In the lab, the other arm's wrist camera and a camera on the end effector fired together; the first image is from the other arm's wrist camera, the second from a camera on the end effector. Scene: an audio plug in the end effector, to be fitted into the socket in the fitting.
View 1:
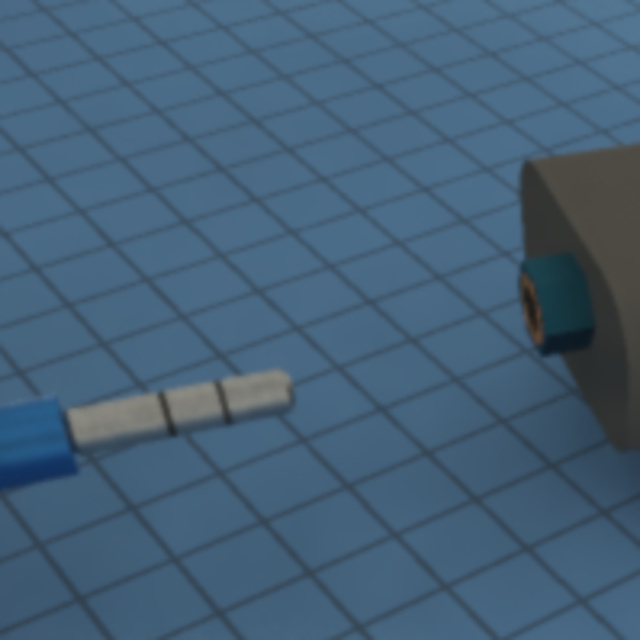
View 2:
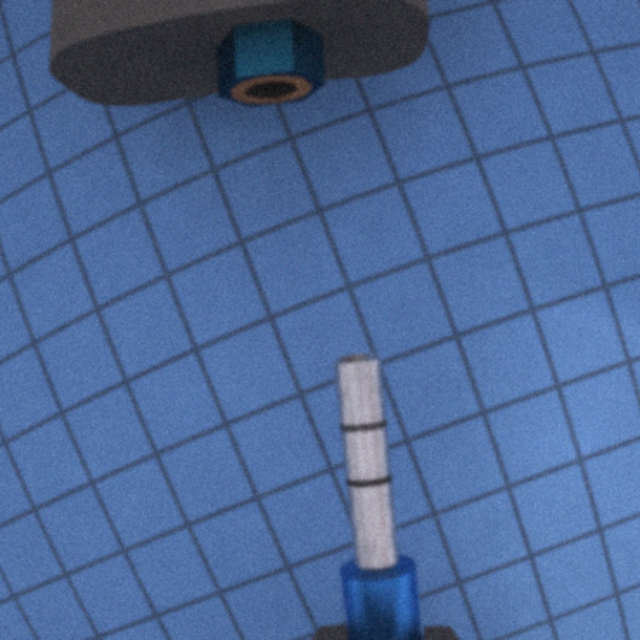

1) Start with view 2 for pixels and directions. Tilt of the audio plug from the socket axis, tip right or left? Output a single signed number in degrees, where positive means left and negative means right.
1
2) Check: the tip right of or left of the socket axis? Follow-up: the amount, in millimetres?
9 mm right
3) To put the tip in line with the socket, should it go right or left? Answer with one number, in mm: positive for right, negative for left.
-9
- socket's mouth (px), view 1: (531, 309)
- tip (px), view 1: (291, 389)
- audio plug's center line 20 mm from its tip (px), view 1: (144, 419)
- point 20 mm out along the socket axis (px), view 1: (401, 333)
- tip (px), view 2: (356, 354)
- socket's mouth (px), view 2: (271, 90)
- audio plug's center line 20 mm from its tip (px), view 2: (371, 499)
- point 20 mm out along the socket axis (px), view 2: (279, 227)
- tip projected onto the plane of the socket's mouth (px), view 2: (337, 82)
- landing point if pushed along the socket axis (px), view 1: (549, 340)
